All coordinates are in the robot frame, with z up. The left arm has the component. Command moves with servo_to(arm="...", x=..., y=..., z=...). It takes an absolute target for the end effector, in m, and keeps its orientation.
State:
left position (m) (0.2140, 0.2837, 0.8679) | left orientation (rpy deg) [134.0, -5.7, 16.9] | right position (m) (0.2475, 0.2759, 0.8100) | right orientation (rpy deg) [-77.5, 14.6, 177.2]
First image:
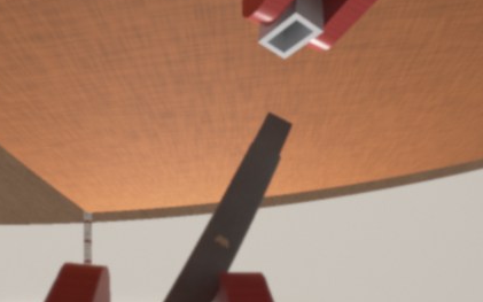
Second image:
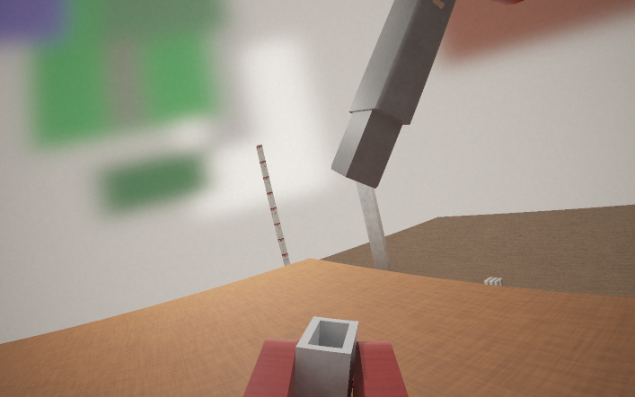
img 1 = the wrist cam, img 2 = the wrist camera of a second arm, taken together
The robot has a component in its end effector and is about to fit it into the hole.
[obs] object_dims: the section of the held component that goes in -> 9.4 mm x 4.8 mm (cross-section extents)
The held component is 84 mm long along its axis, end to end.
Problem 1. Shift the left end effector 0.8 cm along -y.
servo_to(arm="left", x=0.2140, y=0.2757, z=0.8679)
